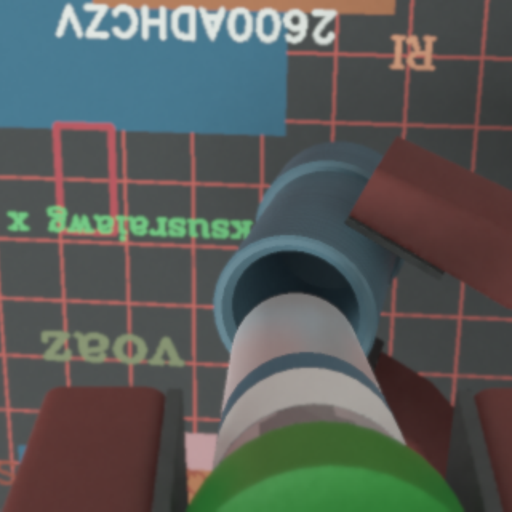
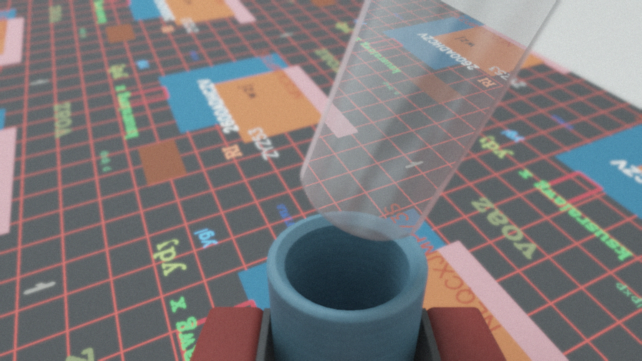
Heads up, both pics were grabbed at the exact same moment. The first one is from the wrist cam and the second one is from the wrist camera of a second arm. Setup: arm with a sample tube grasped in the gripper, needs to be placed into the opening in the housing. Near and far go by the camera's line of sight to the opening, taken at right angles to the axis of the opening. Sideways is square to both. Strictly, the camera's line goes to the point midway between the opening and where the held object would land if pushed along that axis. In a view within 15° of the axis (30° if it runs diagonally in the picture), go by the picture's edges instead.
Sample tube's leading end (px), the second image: (359, 197)
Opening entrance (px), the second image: (346, 256)
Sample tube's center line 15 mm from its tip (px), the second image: (414, 88)
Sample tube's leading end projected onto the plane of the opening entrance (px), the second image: (355, 267)
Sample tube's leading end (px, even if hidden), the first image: (295, 356)
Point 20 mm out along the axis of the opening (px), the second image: (352, 123)
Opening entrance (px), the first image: (293, 315)
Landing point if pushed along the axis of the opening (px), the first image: (311, 317)

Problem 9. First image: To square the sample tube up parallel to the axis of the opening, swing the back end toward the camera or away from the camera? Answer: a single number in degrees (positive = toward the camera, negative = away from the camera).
-18

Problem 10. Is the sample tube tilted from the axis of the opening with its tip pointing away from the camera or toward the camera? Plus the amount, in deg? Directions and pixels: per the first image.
18° away
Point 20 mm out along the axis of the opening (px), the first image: (259, 389)
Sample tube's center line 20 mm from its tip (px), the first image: (301, 401)
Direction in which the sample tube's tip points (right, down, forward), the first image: [0.01, 0.03, 1.00]
